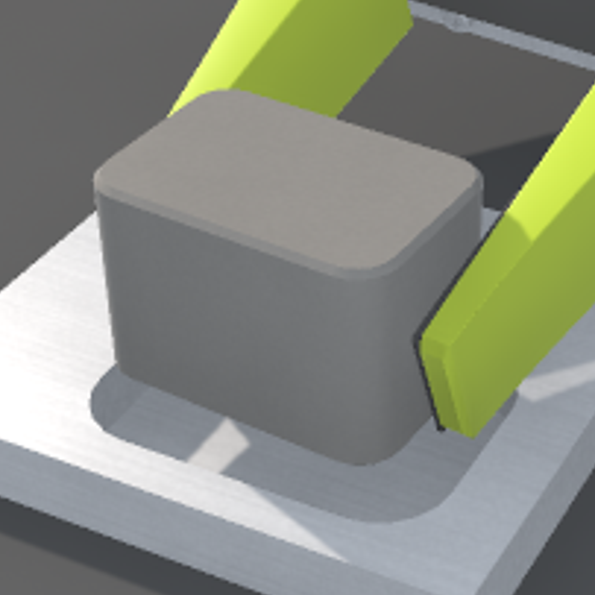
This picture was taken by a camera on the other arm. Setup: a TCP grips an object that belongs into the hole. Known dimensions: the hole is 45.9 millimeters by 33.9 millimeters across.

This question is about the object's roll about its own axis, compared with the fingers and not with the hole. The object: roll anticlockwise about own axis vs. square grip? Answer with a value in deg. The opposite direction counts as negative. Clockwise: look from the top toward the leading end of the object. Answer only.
+3
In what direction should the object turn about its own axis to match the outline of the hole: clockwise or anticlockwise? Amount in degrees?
4 degrees anticlockwise
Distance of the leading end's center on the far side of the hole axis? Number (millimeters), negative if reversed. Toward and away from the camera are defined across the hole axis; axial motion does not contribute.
+3.3
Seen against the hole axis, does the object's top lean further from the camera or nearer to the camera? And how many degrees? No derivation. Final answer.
0 degrees
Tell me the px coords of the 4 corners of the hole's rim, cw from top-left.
(58, 418), (213, 269), (542, 368), (415, 542)
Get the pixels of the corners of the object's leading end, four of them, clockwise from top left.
(106, 368), (229, 265), (483, 357), (373, 475)
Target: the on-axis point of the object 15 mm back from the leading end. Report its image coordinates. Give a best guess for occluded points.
(291, 257)
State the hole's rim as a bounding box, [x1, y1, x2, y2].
[58, 269, 542, 542]
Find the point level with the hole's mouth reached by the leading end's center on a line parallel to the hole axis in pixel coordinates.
(296, 375)
